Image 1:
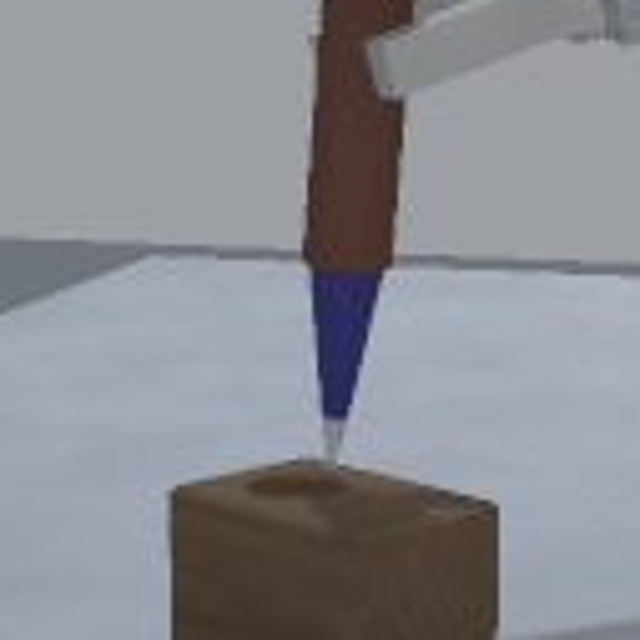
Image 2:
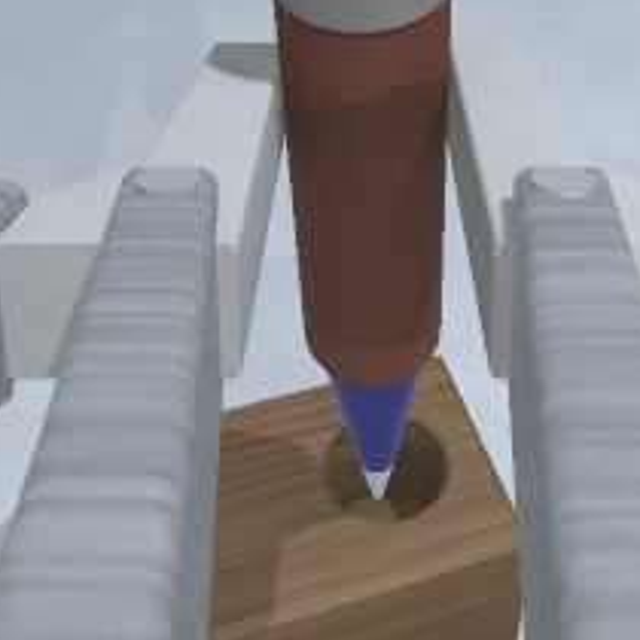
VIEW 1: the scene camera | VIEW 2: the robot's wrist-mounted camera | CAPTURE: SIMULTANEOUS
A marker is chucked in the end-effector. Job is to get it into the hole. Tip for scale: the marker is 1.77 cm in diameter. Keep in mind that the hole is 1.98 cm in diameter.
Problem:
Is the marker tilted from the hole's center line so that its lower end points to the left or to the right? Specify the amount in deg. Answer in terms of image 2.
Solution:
1 degree right

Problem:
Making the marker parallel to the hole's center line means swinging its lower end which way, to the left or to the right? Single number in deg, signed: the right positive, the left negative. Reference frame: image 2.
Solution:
-1

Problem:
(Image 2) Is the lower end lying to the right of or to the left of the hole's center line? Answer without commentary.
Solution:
Left

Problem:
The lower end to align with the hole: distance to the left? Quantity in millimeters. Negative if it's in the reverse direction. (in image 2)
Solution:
-1

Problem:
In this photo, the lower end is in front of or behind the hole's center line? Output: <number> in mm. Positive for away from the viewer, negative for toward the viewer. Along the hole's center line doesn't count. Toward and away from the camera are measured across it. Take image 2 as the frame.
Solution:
-8

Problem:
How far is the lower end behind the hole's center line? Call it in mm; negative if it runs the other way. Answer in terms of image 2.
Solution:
-8

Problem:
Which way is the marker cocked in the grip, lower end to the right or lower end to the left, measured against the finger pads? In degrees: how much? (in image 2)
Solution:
1 degree right

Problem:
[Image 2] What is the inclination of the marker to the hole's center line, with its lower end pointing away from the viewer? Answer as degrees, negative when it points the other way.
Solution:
4

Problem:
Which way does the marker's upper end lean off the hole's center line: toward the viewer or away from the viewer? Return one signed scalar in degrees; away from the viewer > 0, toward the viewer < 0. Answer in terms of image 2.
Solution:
-4
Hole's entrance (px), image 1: (293, 484)
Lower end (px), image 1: (331, 466)
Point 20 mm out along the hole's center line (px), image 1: (292, 386)
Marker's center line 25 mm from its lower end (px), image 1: (340, 343)
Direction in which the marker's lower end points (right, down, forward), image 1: [-0.06, 0.96, 0.28]
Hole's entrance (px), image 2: (384, 461)
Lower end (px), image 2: (377, 493)
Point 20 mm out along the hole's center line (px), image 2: (386, 380)
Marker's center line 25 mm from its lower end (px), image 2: (374, 397)
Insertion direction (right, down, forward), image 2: [0.00, 0.82, 0.58]
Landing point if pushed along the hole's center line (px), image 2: (377, 505)
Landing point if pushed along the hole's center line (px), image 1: (331, 481)
